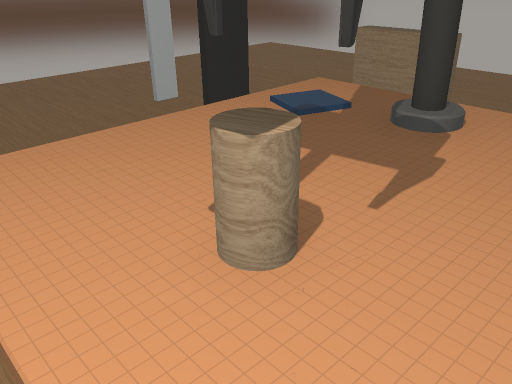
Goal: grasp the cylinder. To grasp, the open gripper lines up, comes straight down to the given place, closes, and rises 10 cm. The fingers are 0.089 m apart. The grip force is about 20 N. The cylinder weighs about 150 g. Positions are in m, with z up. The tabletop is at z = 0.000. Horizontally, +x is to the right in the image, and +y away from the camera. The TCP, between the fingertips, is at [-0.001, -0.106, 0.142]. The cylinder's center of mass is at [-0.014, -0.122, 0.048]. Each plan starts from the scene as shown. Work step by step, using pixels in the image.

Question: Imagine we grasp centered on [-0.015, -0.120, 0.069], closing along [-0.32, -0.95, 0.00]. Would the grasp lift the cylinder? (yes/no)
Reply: Open fingertips: [229, 185] and [273, 136]
Their height above the table: 0.069 m
Way in: clear.
The fingers overlap it by 0.026 m from their tips.
Width at the pads: 0.057 m
Once gripped, the pads press on it head-on.
Weight: about 150 g
Center of mass: [256, 188], 0.001 m horizontally from the middle of where it's gripped
The pads can hold that.
Answer: yes

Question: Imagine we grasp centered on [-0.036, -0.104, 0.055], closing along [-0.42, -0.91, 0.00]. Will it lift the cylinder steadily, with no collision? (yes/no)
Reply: Open fingertips: [191, 195] and [252, 148]
Their height above the table: 0.055 m
Way in: clear.
The fingers overlap it by 0.041 m from their tips.
They meet a corner or a slope.
That's too steep for friction to hold.
Answer: no

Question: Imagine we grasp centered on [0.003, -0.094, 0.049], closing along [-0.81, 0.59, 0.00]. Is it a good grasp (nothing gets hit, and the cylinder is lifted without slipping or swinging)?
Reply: Open fingertips: [231, 157] and [333, 185]
Their height above the table: 0.049 m
Way in: clear.
The fingers overlap it by 0.047 m from their tips.
They meet a corner or a slope.
That's too steep for friction to hold.
Answer: No

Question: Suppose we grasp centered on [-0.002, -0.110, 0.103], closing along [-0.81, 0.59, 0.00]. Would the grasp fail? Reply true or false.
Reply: Open fingertips: [220, 93] and [334, 113]
Their height above the table: 0.103 m
Way in: clear.
Between the pads: nothing. They close 0.008 m short of it.
Answer: true
